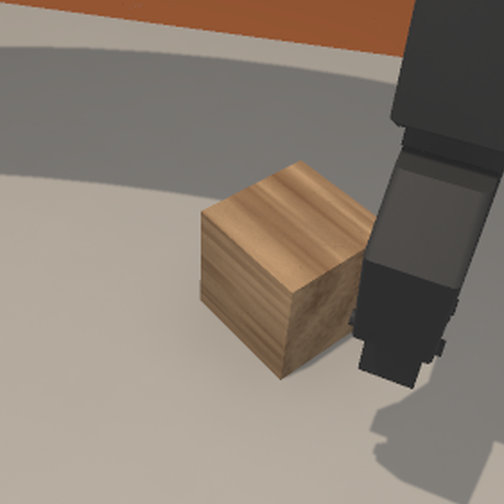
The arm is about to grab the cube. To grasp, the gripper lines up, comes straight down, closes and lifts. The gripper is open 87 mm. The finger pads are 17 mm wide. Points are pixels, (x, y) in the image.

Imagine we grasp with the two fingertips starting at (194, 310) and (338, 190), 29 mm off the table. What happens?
It's held firmly, and lifts cleanly.
